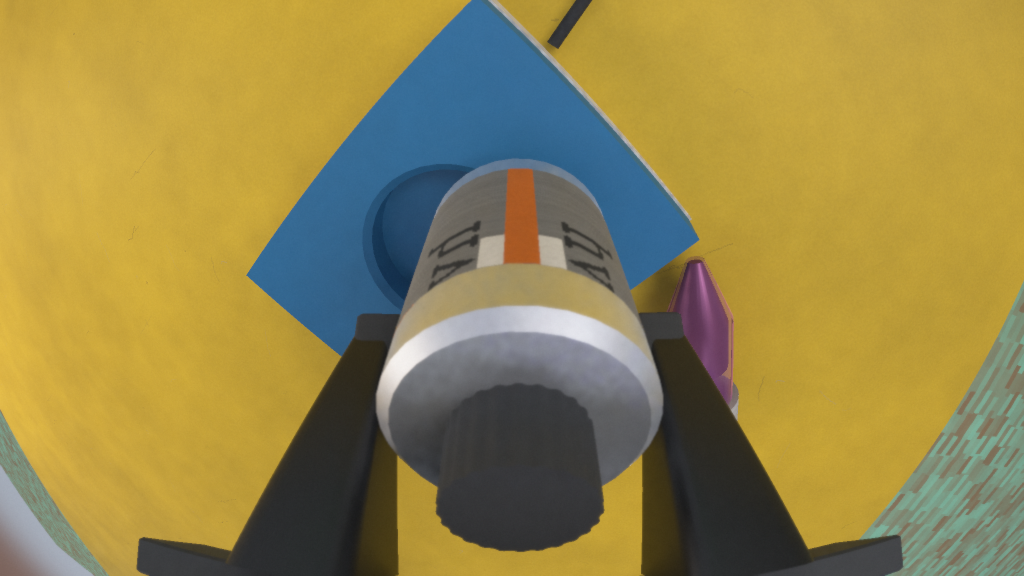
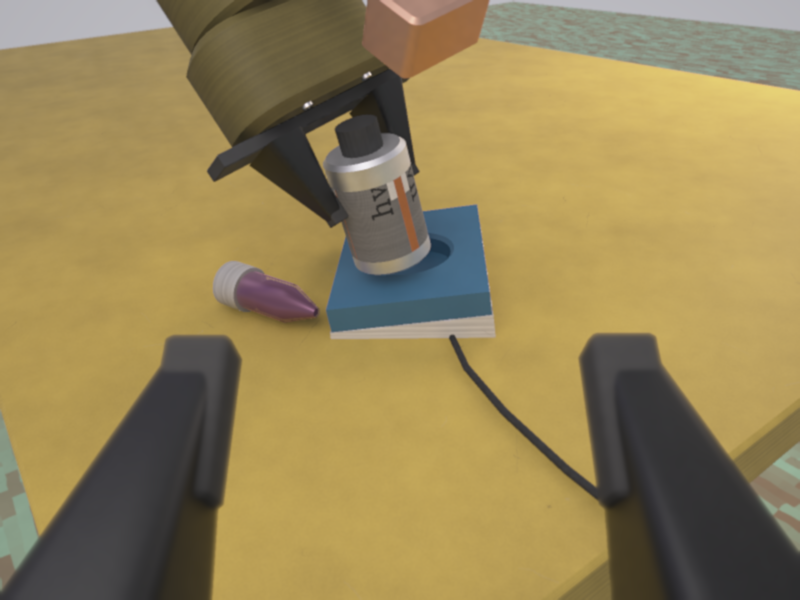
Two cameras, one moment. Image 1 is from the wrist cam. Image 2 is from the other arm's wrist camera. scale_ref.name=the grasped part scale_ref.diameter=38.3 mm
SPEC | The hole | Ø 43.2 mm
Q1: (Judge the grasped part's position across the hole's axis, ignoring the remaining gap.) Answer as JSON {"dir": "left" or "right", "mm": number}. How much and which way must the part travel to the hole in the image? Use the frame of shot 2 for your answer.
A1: {"dir": "right", "mm": 8}
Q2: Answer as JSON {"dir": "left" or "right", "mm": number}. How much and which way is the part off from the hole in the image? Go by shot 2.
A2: {"dir": "left", "mm": 8}
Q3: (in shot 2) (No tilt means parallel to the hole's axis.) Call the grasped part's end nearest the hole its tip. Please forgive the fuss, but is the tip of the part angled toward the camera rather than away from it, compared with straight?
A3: No
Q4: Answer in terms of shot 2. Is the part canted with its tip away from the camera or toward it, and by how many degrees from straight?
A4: Tip away from the camera, 2°
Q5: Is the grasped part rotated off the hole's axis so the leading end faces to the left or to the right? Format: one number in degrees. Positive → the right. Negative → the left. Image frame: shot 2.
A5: 5
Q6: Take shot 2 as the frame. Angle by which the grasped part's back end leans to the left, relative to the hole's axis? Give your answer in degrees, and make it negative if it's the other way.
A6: 5
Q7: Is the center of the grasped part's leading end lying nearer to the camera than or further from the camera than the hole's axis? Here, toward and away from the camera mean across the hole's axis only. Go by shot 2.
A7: nearer
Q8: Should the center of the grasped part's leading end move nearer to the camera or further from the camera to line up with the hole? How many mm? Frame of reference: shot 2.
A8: 19 mm further
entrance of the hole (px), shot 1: (450, 254)
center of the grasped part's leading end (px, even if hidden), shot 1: (518, 238)
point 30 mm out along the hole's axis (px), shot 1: (419, 323)
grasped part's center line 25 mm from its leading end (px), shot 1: (519, 301)
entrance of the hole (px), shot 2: (409, 252)
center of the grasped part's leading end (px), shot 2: (393, 256)
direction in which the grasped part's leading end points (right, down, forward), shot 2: [0.24, 0.81, 0.54]
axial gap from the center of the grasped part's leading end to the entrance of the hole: 9 mm
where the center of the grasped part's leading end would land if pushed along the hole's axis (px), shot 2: (396, 271)
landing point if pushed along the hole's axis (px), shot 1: (522, 222)
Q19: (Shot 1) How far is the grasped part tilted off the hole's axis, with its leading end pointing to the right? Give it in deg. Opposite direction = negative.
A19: -5
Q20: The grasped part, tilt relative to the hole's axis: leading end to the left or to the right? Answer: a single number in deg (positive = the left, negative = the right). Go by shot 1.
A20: 5
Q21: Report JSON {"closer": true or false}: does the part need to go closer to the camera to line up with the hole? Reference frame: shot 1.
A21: {"closer": false}
